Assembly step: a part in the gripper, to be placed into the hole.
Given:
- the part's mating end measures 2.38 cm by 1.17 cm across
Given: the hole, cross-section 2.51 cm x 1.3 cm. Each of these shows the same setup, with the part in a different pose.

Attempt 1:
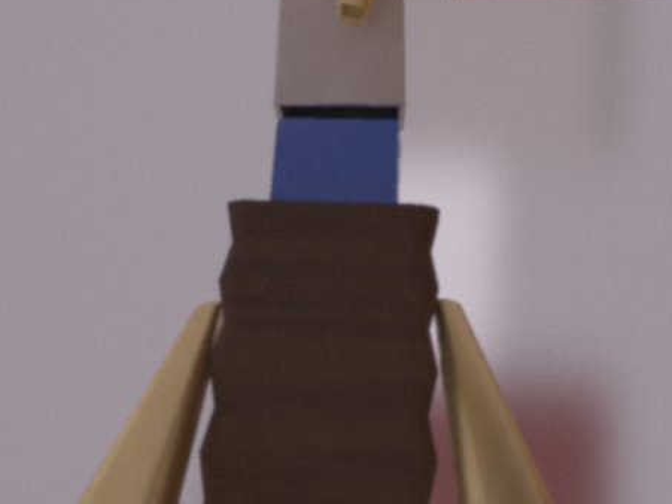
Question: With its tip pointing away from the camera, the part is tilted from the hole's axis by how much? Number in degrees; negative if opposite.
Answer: -2

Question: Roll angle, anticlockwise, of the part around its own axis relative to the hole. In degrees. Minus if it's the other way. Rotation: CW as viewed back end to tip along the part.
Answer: 3

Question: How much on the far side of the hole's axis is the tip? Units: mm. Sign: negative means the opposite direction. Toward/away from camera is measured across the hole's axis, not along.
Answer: -8.7

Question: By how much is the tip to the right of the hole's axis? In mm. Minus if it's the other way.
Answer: 0.1
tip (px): (340, 129)
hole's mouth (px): (340, 117)
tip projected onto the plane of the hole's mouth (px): (341, 101)

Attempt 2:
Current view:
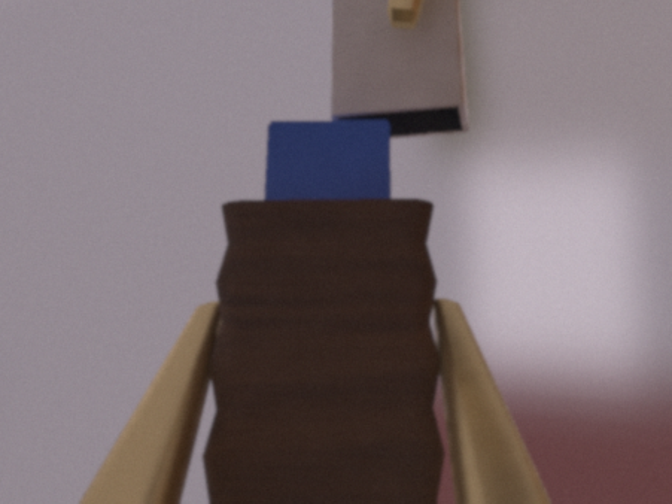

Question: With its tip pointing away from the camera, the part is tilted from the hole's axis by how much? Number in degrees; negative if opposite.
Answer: 0

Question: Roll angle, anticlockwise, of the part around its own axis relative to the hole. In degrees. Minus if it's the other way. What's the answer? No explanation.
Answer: -11

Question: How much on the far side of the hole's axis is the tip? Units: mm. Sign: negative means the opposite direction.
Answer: -4.9

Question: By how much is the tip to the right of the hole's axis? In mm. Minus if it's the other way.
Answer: -14.7
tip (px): (330, 131)
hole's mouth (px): (401, 124)
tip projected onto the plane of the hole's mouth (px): (330, 115)

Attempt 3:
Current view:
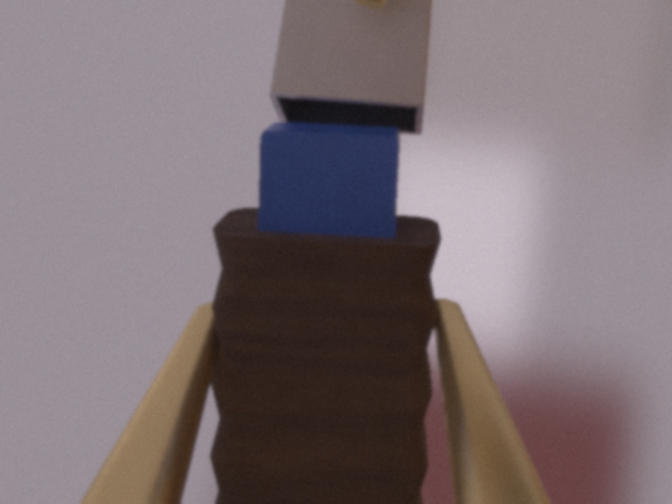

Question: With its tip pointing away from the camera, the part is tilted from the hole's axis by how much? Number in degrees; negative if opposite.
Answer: -28

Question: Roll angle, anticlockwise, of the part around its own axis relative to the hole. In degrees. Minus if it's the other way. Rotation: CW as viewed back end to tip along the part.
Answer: -2

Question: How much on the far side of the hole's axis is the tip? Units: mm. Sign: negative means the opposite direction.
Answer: -4.3

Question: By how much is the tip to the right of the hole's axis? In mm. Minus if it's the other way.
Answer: -2.4
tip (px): (333, 128)
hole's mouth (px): (348, 115)
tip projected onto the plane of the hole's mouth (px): (336, 104)

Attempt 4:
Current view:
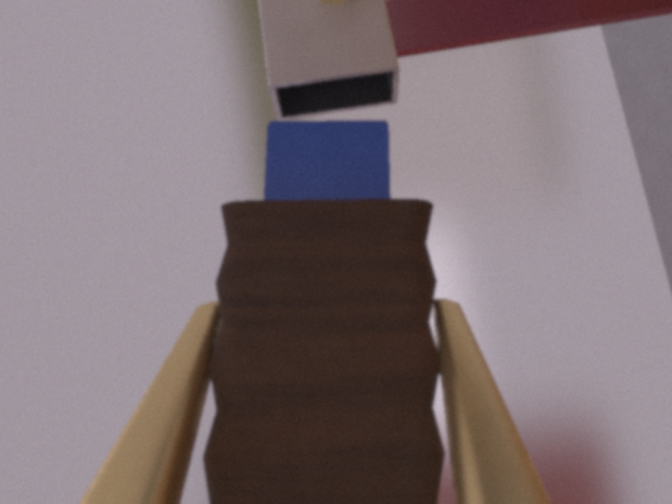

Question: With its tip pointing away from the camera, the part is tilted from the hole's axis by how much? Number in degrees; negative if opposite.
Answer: -5

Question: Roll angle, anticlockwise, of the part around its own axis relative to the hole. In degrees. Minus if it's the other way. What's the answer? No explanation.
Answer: 1

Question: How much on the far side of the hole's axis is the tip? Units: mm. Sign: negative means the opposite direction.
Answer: -4.8

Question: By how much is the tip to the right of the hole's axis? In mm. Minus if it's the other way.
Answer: -2.6
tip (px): (329, 131)
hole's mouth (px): (336, 95)
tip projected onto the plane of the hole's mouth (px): (322, 85)

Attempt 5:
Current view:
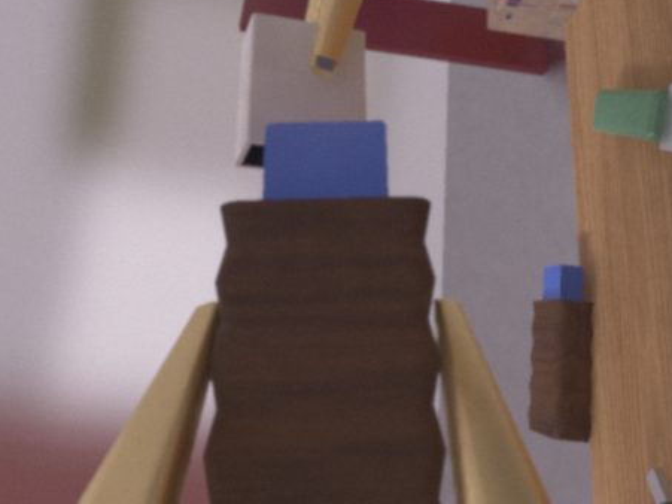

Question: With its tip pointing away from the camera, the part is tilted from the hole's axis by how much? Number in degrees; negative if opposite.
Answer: 0

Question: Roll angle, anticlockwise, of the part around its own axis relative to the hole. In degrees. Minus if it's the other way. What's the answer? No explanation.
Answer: 20

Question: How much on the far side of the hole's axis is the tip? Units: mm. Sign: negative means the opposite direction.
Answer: -17.7

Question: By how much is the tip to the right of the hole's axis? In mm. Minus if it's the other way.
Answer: 5.7
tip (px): (327, 133)
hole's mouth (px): (300, 160)
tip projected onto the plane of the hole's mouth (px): (327, 128)

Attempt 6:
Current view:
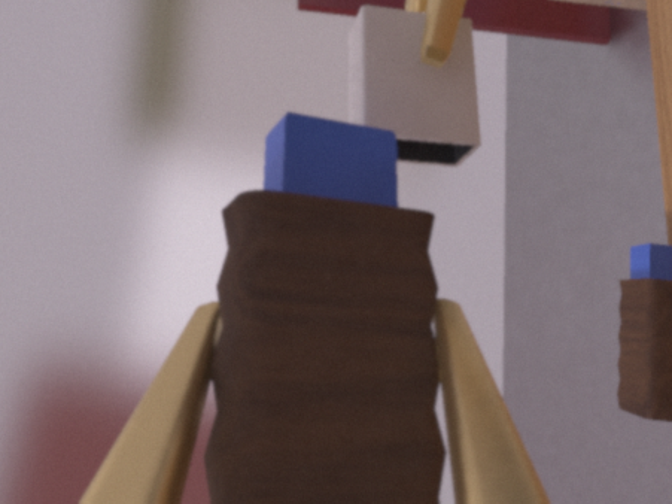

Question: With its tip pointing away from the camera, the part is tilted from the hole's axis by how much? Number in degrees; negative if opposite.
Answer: 0

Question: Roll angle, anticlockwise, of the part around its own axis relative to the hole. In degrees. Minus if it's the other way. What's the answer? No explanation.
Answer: -11

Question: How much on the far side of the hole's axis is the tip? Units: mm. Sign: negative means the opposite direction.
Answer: -19.0

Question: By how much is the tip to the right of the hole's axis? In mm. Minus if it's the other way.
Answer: -17.7
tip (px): (331, 131)
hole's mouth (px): (413, 151)
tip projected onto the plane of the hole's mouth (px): (331, 118)

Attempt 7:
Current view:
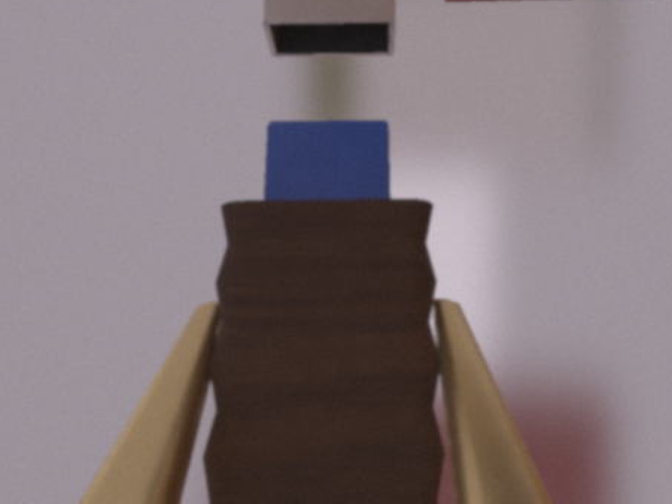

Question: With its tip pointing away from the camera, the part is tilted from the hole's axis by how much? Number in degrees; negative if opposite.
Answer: 0

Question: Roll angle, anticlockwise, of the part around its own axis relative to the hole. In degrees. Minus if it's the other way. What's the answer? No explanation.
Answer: 0

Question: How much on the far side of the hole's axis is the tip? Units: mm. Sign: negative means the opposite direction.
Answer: 0.0

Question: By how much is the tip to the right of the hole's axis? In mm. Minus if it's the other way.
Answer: 0.0
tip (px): (329, 131)
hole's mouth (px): (331, 38)
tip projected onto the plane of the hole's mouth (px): (331, 38)

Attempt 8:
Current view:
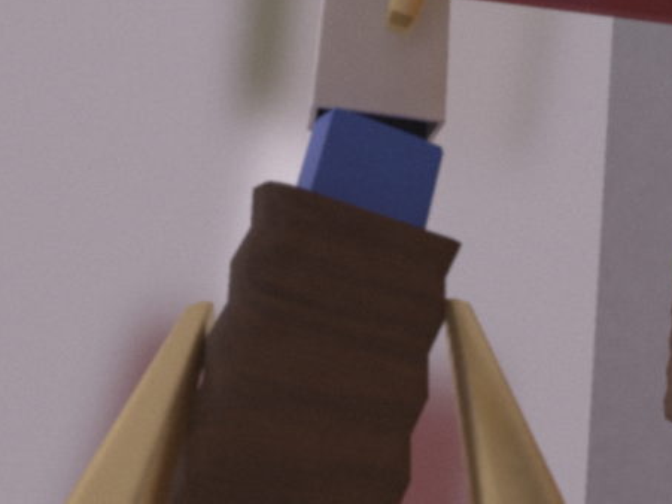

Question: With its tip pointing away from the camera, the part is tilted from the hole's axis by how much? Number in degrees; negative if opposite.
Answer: -4

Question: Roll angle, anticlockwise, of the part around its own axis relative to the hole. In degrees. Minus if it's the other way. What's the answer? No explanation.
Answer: -15

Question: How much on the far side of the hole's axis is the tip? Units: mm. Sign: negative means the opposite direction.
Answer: -7.8

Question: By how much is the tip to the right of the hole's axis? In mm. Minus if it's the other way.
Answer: 1.2
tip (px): (379, 132)
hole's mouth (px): (374, 126)
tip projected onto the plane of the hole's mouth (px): (381, 112)
